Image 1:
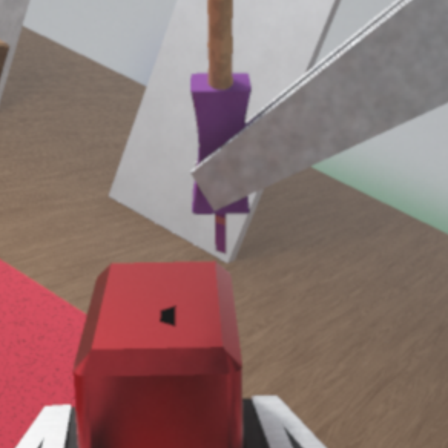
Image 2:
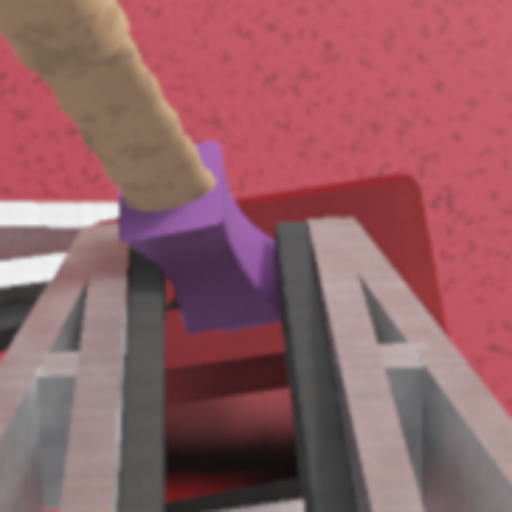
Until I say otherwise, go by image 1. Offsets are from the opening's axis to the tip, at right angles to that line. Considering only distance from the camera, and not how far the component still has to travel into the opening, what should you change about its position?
Move it closer to the camera
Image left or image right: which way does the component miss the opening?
Image right
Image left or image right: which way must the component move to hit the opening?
Image left
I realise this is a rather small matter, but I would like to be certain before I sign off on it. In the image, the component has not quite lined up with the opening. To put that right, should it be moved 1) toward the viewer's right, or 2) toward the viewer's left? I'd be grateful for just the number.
2
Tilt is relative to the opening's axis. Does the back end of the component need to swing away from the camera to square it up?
Yes
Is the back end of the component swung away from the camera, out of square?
No
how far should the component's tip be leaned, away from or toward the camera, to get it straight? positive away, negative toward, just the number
-6.3°
